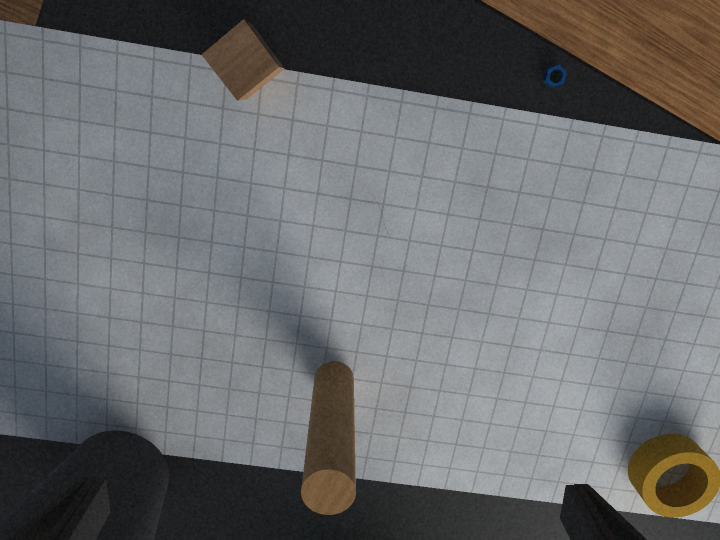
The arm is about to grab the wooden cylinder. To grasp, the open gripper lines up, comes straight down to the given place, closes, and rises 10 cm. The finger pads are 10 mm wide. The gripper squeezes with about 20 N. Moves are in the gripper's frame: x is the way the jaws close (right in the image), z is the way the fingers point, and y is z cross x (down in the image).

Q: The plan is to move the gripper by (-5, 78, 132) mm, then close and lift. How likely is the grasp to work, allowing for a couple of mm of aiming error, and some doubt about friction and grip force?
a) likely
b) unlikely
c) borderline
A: a

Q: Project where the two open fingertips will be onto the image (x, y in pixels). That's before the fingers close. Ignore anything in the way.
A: (224, 440) and (433, 443)

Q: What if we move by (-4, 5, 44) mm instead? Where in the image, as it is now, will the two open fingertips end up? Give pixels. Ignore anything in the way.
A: (157, 408) and (495, 414)

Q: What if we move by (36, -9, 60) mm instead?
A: (294, 343) and (608, 350)
